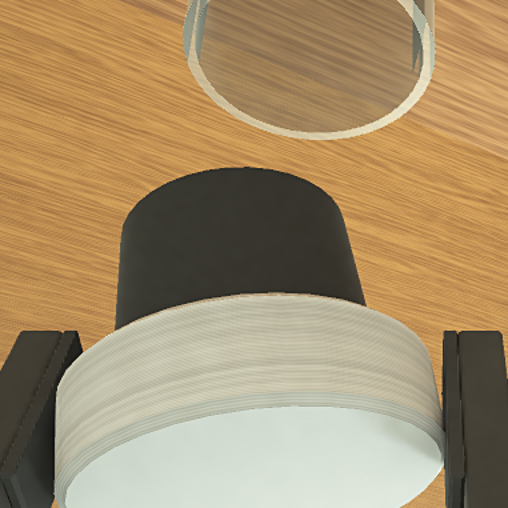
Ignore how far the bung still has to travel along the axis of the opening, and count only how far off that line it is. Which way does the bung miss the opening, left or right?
left
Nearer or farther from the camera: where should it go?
nearer
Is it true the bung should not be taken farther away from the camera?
Yes
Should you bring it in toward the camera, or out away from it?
In toward the camera
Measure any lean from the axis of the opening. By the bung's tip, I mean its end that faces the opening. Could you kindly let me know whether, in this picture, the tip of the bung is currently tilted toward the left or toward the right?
The tip is tilted toward the left.
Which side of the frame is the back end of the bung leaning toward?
Right
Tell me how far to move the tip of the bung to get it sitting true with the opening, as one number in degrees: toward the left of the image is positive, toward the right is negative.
-10°
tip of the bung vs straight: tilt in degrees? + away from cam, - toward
+2°
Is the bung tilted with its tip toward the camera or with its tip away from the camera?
It's tilted 2° with its tip away from the camera.
